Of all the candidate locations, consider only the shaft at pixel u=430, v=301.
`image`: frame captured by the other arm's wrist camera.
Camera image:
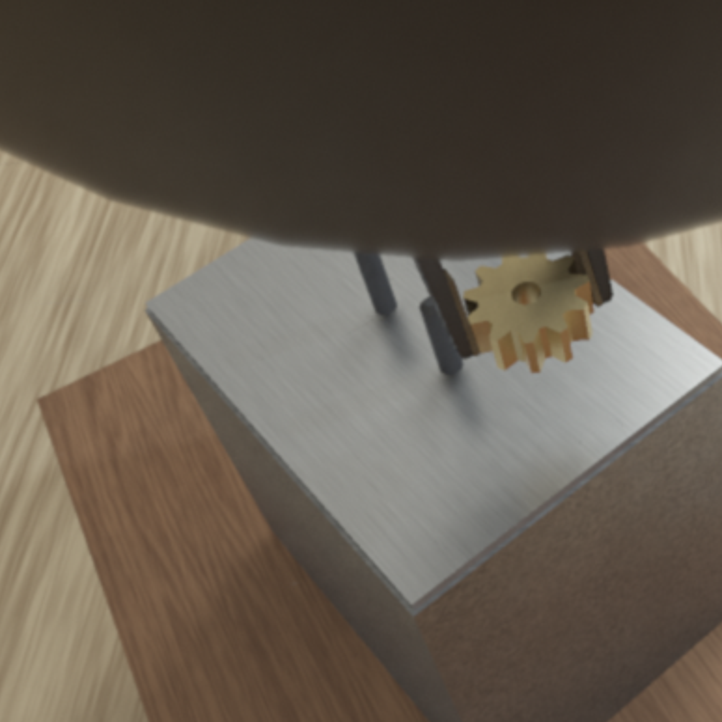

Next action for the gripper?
Swing the held gear's rear end 3 deg to the far side, pivoting on its bottom. Move the held gear 24.0 mm left and 25.6 mm to the far side. Then slide it straight on.
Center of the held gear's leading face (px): [533, 324]
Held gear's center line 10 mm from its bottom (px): [527, 298]
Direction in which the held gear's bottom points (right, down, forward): [0.13, 0.61, 0.78]
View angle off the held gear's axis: 40 deg
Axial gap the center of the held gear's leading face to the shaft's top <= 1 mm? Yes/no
No
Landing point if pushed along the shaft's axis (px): [537, 344]
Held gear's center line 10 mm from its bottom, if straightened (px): [526, 296]
